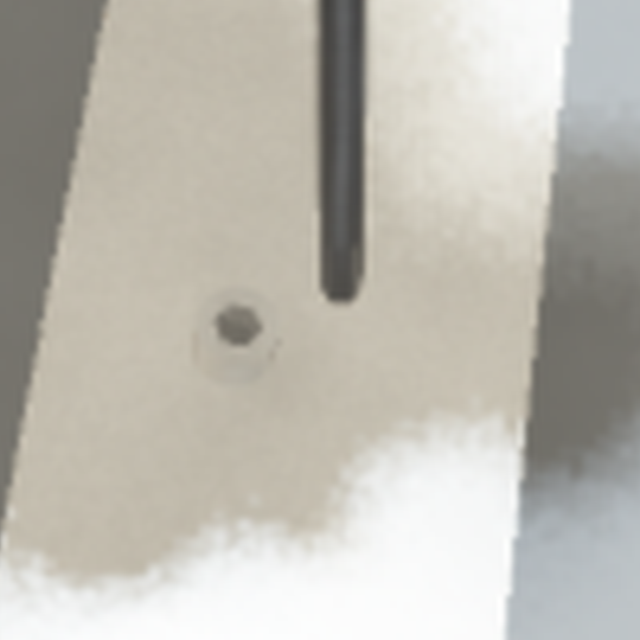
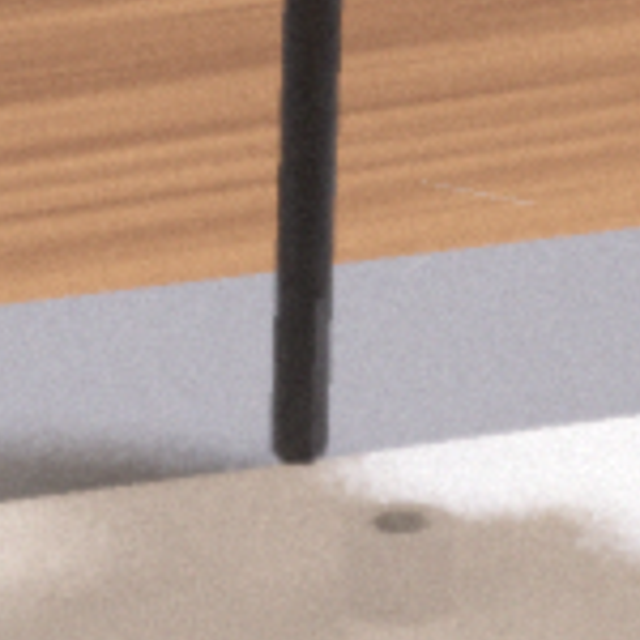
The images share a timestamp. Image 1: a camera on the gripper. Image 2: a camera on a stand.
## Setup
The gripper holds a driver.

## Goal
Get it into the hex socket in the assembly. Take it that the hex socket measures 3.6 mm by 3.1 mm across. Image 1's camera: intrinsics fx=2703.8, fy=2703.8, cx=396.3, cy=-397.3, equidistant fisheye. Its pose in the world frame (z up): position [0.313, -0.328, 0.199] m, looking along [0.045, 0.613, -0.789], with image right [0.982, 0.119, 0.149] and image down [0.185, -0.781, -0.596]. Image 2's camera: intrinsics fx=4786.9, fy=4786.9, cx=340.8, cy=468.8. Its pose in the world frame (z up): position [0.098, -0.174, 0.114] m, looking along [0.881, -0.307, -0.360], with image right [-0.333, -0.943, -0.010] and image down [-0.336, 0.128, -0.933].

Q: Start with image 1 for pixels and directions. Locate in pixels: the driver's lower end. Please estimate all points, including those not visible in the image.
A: (341, 288)
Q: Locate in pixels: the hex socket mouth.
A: (238, 325)
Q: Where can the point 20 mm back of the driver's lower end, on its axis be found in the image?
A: (341, 164)
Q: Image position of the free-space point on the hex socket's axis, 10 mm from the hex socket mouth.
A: (252, 271)
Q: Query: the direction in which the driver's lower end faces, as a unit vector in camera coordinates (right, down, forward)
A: [-0.02, 0.62, 0.79]
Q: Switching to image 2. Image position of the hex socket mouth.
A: (400, 522)
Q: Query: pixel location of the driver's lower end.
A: (298, 455)
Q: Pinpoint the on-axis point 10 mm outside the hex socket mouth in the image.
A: (399, 345)
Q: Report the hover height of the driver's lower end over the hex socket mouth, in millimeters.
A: 1.9
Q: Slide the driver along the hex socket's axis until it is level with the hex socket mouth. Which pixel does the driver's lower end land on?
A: (299, 488)
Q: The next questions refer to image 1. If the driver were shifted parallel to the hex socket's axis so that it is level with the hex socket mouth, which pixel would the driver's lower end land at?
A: (337, 298)
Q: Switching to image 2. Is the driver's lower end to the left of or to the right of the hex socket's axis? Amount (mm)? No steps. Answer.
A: 5.4 mm left
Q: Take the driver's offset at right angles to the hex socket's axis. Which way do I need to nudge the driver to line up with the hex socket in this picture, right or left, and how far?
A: Right, 5.4 mm
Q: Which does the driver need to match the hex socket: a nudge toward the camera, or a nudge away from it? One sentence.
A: It needs a nudge toward the camera.
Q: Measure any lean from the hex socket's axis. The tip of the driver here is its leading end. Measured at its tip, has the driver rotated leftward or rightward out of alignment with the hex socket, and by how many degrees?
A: Leftward, 2°
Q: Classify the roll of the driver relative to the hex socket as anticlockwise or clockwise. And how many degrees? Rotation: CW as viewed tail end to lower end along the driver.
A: Can't tell exactly from this view: somewhere between 12° clockwise and 23° anticlockwise. I'd look again from closer, or from another side.
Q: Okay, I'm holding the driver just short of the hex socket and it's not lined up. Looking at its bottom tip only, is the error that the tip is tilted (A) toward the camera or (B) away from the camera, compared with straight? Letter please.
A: B
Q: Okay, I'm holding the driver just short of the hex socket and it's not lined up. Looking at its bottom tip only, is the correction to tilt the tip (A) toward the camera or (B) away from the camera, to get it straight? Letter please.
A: A
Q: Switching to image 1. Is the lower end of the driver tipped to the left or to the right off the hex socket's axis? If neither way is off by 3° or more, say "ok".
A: right
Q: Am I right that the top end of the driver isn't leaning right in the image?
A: Yes
